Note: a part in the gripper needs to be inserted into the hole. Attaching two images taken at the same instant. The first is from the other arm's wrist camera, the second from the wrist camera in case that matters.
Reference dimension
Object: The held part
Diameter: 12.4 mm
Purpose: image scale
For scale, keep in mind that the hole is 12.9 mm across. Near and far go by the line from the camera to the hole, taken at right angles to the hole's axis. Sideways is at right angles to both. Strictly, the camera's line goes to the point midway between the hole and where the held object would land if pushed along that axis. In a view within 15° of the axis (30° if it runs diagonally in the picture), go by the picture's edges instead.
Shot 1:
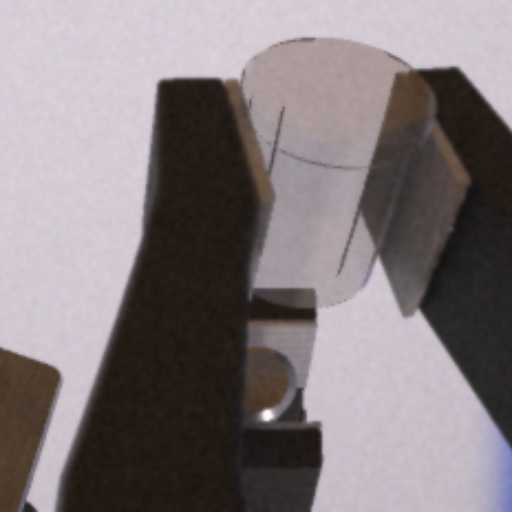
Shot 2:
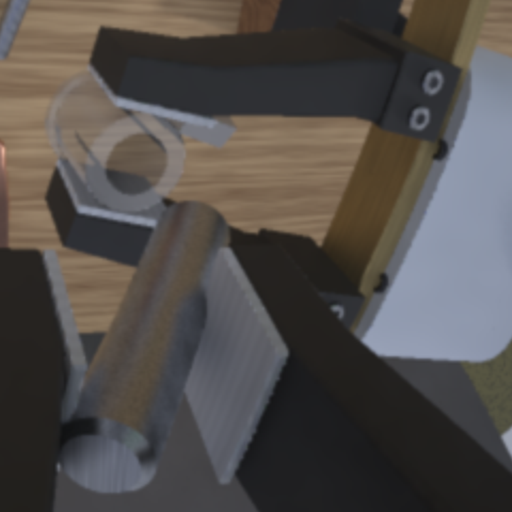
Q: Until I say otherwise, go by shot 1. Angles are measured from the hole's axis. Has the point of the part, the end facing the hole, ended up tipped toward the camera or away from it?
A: Toward the camera

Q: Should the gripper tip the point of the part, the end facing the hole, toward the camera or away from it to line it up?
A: Away from it

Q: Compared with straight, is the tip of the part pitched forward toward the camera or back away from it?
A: The tip is pitched forward toward the camera.
